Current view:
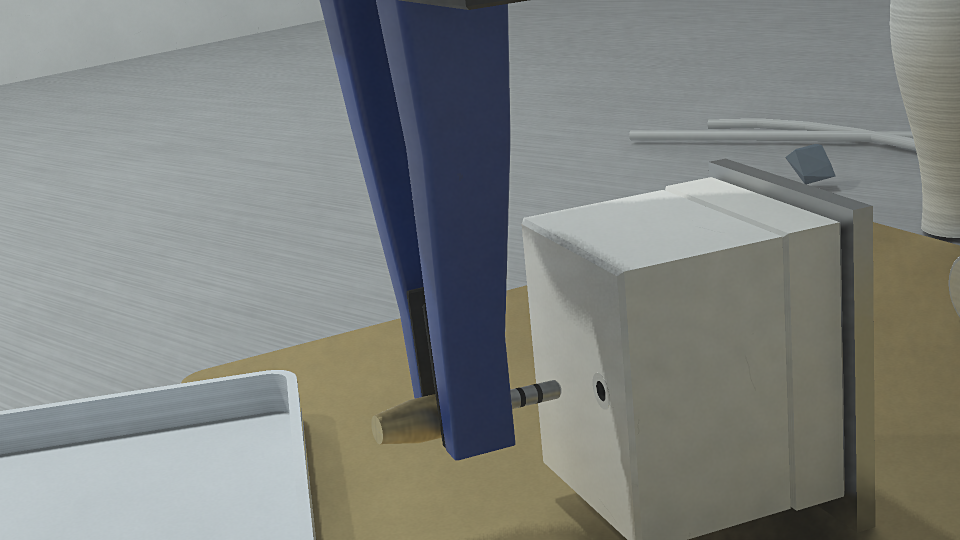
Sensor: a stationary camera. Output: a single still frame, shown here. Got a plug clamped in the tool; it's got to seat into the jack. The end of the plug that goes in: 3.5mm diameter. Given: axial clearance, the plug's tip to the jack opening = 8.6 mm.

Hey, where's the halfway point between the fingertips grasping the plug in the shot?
[465, 430]
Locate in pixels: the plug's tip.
[558, 388]
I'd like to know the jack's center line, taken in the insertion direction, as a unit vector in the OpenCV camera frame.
[0.92, -0.20, 0.33]
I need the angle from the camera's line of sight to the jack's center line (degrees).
67 degrees
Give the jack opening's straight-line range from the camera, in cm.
24.7 cm
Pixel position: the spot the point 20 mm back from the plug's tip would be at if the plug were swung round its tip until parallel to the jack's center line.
[456, 414]
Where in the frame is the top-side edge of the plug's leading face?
[556, 382]
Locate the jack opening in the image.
[601, 391]
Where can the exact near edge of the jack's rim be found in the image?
[605, 390]
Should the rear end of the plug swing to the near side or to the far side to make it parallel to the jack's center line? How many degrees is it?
far side, 7 degrees
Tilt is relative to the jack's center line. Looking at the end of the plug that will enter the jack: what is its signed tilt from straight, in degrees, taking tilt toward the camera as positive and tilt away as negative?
-7°
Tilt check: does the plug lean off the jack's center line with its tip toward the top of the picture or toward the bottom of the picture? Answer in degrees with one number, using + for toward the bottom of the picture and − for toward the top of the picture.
1
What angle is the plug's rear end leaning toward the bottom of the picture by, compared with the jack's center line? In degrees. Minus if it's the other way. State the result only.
-1
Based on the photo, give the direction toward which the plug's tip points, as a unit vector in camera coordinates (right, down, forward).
[0.88, -0.16, 0.44]
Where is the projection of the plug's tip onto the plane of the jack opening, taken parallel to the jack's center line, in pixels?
[600, 378]
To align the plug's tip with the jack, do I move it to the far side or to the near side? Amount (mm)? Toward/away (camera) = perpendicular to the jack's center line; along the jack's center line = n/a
far side, 1.2 mm
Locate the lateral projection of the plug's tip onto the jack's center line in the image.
[559, 401]
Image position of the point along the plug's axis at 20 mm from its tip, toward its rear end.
[460, 410]
